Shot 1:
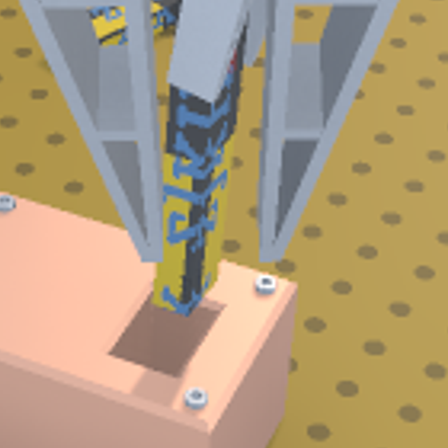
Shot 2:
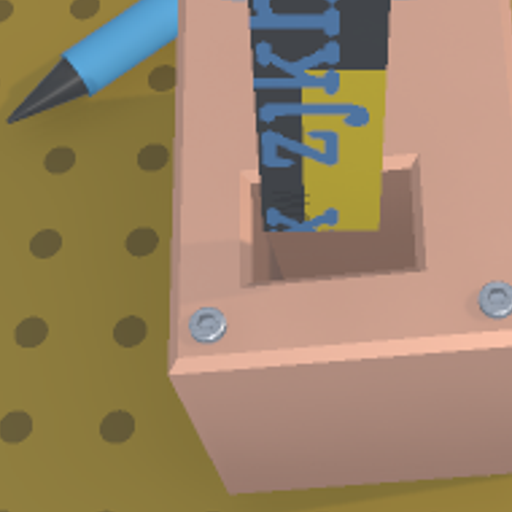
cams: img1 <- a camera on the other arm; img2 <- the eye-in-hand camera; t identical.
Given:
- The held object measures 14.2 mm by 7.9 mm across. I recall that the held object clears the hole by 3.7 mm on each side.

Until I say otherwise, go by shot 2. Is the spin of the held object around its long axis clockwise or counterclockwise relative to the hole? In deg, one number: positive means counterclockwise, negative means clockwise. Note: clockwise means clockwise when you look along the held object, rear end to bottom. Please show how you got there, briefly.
Across its bottom, its midline runs from (271, 208) to (369, 207)
Matched to the hole, that would run from (271, 208) to (369, 206)
So it's rolled about 1° clockwise
So: -1
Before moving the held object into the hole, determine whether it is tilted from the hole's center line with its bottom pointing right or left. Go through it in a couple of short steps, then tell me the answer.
Bottom at (320, 207)
30 mm back along its center line: (319, 65)
If it were straight, that would be at (281, 67)
The difference has a component of 37.4 px right
At about 9.16 px/mm, that's 37.4 / 9.16 = 4.1 mm
Its rear end leans asin(4.1 / 30) = 8° that way, so its bottom points left
So: Left
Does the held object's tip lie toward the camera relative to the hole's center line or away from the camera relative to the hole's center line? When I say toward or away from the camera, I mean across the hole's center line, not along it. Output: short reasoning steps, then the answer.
Shot 2: bottom at (320, 207), hole at (330, 219)
Shot 1: bottom at (185, 296), hole at (163, 327)
Let g be the gap along the axis, d the offset away from shot 2's camera, and s the offset to the right in shot 2
s ≈ -0.8 mm
In shot 2 it looks 1.7 mm out along the axis: 0.52 g + 0.85 d = 1.7
In shot 1 it looks 6.4 mm out along the axis: 0.72 g + 0.15 d + 0.67 s = 6.4
Solving: g = 10.6 mm, d = -4.5 mm
So: Toward
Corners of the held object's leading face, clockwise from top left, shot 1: (184, 276), (210, 285), (185, 316), (158, 306)
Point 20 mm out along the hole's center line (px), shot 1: (165, 253)
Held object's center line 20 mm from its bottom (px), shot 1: (193, 210)
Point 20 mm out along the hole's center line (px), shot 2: (307, 135)
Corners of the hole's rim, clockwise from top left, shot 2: (249, 178), (409, 162), (415, 262), (249, 277)
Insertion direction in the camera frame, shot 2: [0.16, 0.52, 0.84]
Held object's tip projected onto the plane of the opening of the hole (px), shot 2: (332, 249)
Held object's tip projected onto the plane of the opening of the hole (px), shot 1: (183, 333)
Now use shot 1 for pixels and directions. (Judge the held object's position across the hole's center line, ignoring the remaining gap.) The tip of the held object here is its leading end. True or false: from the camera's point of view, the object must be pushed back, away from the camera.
True
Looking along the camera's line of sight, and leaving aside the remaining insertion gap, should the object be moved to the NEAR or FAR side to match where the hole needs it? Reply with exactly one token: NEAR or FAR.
FAR
